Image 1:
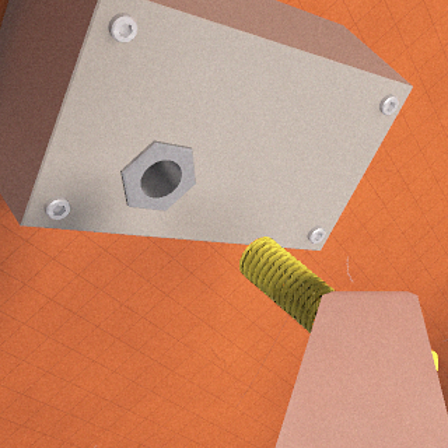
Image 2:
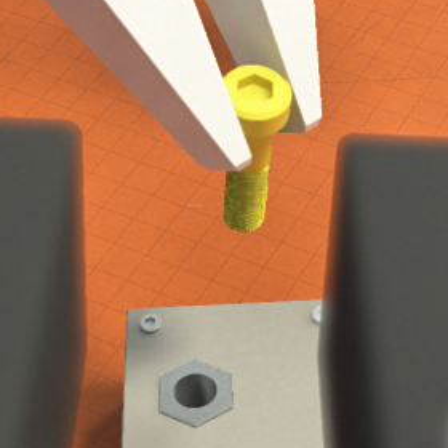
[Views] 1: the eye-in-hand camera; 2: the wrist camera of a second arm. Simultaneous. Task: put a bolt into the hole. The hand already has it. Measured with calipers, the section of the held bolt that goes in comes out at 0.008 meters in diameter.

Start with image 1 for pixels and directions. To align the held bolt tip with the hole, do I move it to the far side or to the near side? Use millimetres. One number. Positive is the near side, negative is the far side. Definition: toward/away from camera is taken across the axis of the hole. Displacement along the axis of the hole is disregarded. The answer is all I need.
-14
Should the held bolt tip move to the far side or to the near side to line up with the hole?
Far side
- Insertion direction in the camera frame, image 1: [-0.56, -0.68, 0.48]
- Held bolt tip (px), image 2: (243, 217)
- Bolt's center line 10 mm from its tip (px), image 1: (295, 289)
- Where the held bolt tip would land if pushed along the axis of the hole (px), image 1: (145, 119)
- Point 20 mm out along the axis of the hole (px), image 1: (207, 238)
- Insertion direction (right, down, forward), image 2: [0.00, 0.64, 0.77]
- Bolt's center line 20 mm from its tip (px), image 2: (249, 150)
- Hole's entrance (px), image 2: (195, 390)
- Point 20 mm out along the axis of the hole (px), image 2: (188, 330)
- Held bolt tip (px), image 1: (256, 255)
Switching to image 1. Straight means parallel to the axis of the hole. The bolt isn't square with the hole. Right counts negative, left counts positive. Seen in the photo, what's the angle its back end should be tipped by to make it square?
9°
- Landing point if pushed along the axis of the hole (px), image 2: (252, 355)
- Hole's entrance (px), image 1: (161, 179)
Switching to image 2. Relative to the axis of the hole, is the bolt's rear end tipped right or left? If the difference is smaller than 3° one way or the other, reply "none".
Right
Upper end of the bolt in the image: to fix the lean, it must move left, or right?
left
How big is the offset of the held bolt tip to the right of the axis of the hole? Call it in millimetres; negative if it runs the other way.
13
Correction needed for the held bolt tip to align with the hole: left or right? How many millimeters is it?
13 mm left
